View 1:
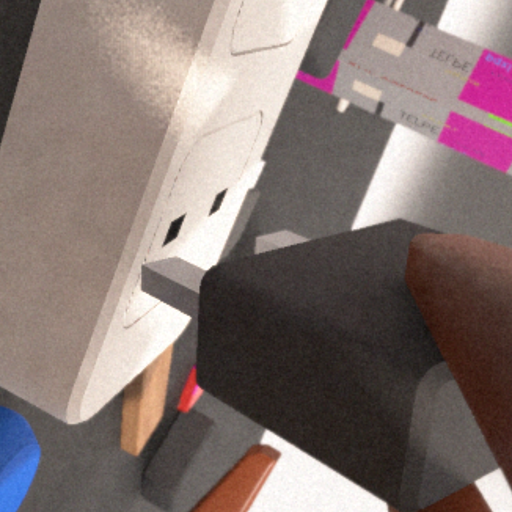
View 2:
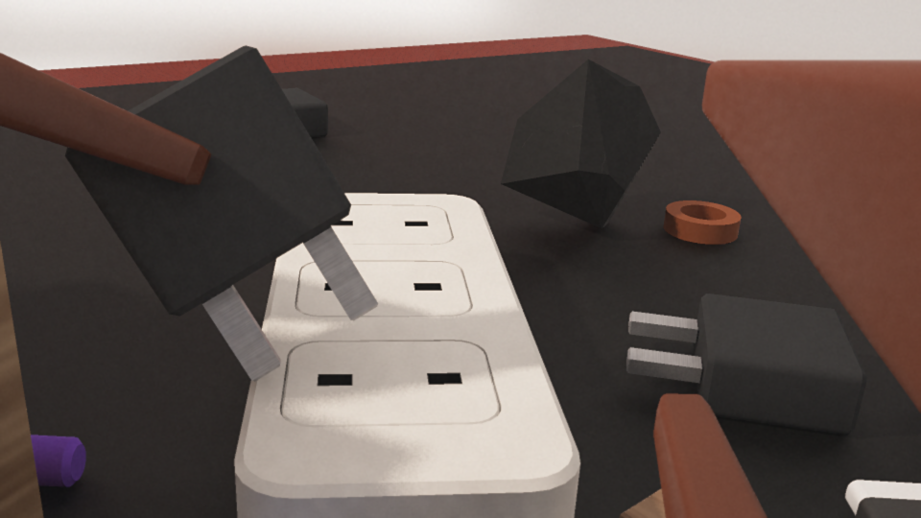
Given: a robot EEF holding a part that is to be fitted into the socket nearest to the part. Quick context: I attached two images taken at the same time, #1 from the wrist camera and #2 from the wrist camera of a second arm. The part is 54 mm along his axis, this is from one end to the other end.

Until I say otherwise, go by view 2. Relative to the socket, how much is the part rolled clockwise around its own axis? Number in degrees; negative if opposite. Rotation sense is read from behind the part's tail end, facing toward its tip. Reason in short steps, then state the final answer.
Across its tip, its midline runs from (253, 380) to (378, 304)
Matched to the socket, that would run from (255, 378) to (379, 306)
So it's rolled about 9° counterclockwise
Answer: -9

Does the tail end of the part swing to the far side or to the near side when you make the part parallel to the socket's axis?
Near side

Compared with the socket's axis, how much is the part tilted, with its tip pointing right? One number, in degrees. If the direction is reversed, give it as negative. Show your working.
Tip at (316, 342)
50 mm back along its center line: (176, 118)
If it were straight, that would be at (313, 88)
The difference has a component of 147.0 px left
At about 5.65 px/mm, that's 147.0 / 5.65 = 26.0 mm
Its tail end leans asin(26.0 / 50) = 31° that way, so its tip points right
Answer: 31
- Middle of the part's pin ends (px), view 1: (214, 257)
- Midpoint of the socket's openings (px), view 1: (197, 215)
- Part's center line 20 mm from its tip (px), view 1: (308, 300)
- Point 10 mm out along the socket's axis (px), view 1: (250, 241)
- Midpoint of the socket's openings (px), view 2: (390, 379)
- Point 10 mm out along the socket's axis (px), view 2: (391, 334)
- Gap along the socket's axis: 8.4 mm
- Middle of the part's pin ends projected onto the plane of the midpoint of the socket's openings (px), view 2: (317, 379)
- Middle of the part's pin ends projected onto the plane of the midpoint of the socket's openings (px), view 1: (166, 233)
